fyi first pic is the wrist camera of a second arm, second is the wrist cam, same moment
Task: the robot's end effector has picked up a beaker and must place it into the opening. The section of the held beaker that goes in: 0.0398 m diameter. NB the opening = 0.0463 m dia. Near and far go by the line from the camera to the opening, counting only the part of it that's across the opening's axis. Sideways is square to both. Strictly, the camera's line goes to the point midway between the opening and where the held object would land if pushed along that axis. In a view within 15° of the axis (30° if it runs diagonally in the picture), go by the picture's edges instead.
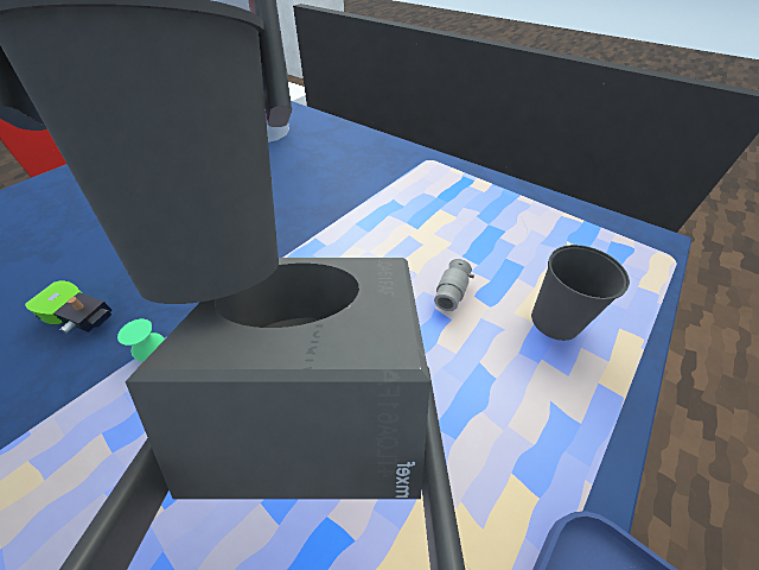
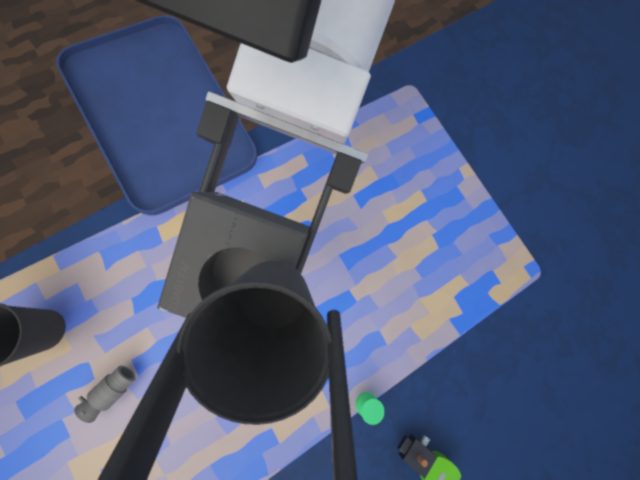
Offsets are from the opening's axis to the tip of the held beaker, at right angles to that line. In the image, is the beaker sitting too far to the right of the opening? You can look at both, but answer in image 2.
Yes
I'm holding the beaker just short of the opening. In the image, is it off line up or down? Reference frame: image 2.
down
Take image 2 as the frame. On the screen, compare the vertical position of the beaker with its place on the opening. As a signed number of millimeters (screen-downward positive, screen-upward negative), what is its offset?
+2.5 mm
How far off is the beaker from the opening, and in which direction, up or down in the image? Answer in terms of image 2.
2.5 mm down
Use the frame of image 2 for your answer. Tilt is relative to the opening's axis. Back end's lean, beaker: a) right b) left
a
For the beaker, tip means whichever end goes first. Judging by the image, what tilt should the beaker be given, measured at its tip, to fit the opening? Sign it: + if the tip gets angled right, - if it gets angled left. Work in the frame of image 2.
3°
